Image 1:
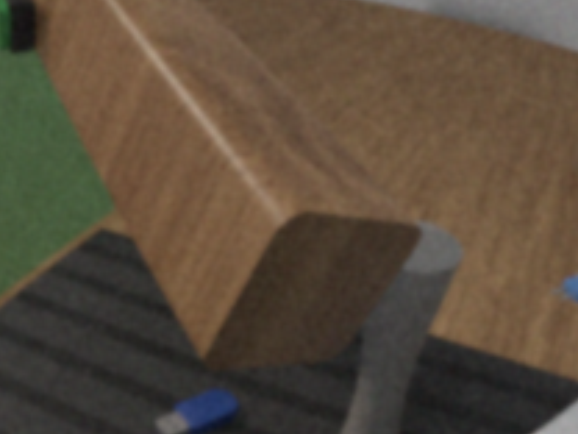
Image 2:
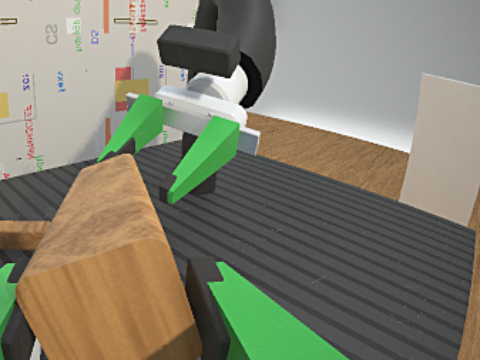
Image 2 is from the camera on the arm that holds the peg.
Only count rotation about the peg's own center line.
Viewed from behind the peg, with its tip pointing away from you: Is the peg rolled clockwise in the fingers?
No
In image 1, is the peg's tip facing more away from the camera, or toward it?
Toward
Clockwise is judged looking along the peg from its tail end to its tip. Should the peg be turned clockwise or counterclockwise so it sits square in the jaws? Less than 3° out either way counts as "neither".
Clockwise
